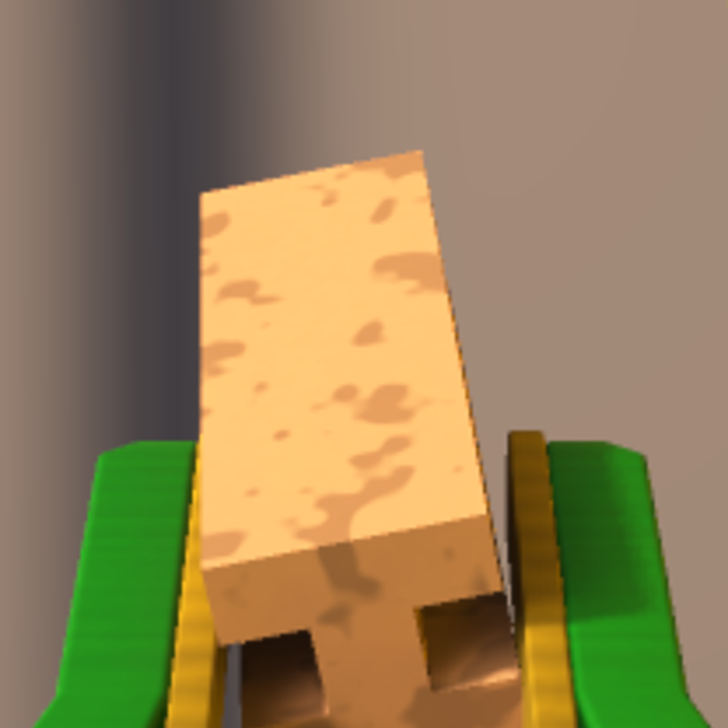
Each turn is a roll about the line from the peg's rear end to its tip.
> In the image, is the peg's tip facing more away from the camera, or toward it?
Away
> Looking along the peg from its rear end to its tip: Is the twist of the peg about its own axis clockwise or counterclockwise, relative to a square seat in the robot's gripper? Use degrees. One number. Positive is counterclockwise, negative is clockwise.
11
